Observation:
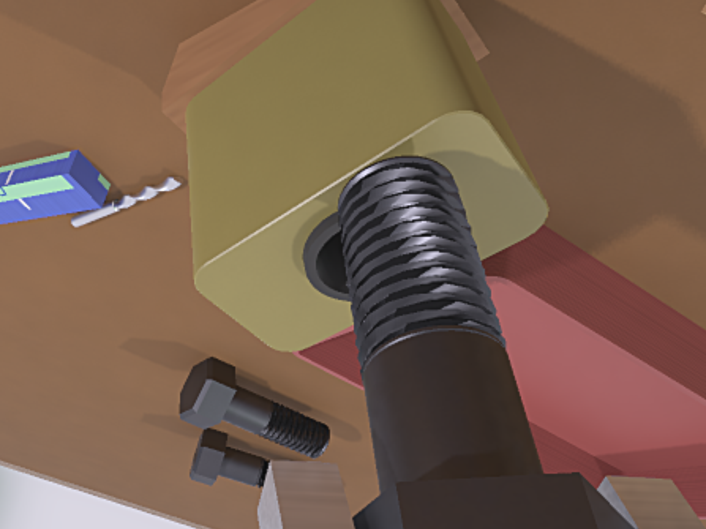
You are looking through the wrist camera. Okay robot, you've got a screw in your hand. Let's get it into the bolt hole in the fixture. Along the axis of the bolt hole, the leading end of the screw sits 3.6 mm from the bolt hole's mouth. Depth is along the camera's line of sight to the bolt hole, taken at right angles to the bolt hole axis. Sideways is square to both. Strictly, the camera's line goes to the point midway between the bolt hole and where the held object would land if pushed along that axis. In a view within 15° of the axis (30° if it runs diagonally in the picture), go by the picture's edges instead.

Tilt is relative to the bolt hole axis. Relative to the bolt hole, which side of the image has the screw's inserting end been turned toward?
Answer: Right
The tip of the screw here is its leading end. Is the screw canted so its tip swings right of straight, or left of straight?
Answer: Right
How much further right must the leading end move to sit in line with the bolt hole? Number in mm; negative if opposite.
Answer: -6.9
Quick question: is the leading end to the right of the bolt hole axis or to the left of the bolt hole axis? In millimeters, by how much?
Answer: 6.9 mm right
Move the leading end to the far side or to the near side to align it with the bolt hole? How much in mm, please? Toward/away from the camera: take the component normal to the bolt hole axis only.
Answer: 16.4 mm to the far side
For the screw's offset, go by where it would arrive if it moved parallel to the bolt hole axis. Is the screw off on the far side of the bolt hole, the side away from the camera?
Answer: No
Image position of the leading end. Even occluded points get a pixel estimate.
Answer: [395, 198]
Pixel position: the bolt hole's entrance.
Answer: [369, 258]
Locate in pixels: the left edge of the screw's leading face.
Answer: [341, 213]
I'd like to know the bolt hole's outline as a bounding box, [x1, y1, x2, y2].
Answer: [315, 219, 425, 294]
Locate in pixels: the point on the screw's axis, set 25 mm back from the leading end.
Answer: [420, 310]
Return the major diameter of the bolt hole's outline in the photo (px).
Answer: 112
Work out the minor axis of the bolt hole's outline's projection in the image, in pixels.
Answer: 72
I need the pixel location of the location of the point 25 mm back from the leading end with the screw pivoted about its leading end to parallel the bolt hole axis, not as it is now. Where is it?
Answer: [429, 308]
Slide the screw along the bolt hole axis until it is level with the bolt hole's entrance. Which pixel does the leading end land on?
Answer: [391, 185]
